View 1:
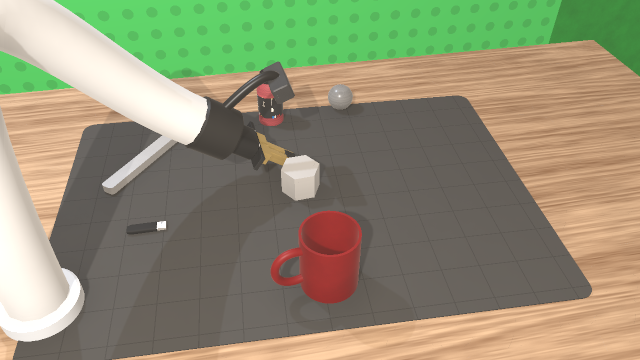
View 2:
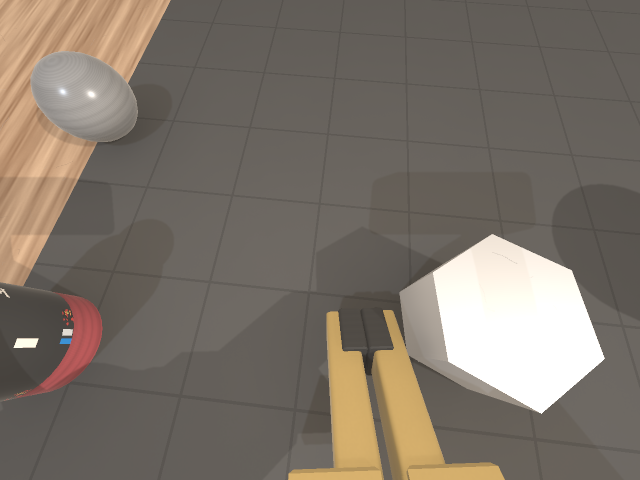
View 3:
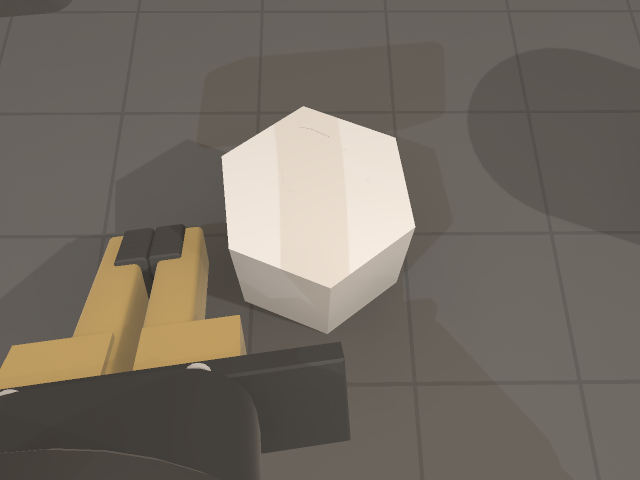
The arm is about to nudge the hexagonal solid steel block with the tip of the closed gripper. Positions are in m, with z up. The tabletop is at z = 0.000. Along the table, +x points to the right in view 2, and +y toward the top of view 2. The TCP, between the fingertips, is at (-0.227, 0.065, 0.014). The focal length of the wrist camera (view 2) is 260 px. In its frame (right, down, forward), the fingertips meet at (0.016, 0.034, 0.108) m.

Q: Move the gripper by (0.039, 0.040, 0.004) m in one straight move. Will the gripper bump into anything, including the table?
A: Yes.

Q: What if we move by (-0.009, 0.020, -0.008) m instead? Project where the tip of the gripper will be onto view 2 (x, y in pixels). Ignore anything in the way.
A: (335, 277)

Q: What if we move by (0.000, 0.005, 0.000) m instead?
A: (358, 310)
